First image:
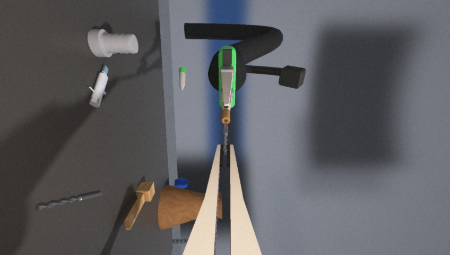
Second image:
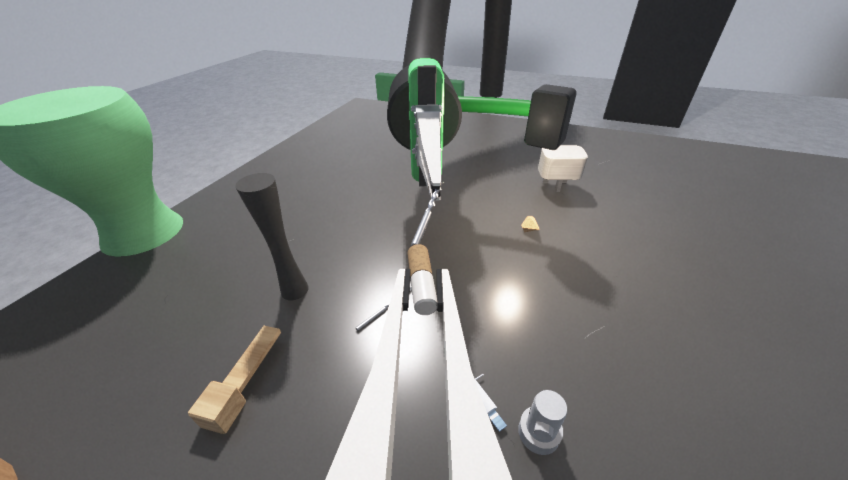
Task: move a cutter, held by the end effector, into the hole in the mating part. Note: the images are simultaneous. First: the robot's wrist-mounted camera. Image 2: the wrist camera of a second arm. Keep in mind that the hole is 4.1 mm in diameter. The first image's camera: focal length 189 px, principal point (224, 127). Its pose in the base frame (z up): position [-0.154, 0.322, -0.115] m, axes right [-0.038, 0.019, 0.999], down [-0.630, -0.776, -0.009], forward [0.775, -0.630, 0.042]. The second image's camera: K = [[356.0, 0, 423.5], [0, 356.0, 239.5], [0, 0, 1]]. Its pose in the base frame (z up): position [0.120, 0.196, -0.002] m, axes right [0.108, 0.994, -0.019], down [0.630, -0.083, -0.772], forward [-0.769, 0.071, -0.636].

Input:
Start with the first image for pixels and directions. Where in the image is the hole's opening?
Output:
(225, 120)
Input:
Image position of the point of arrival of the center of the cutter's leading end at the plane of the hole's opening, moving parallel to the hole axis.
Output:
(225, 121)
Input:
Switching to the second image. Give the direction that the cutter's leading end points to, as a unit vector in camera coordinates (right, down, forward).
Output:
[-0.23, 0.58, -0.78]
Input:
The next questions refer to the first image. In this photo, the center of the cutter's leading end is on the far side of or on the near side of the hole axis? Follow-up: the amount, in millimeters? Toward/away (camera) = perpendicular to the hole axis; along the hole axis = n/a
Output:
1 mm to the far side
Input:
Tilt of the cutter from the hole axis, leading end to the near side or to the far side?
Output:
far side
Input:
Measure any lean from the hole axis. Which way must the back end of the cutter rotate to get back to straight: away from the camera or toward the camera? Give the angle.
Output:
Away from the camera, 19°
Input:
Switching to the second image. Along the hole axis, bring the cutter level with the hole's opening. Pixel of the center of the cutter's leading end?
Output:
(415, 252)
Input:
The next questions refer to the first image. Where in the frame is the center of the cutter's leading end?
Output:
(225, 124)
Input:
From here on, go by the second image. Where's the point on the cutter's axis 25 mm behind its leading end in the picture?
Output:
(426, 217)
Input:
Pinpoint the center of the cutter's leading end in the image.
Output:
(414, 246)
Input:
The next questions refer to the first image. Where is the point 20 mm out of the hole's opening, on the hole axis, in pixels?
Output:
(225, 133)
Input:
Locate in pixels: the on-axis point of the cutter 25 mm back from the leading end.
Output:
(225, 133)
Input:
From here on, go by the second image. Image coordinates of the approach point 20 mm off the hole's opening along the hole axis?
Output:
(413, 226)
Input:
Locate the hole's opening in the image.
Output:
(417, 252)
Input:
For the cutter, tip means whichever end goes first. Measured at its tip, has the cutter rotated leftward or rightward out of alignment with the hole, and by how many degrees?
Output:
Leftward, 19°
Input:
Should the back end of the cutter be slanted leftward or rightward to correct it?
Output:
It should be slanted leftward.
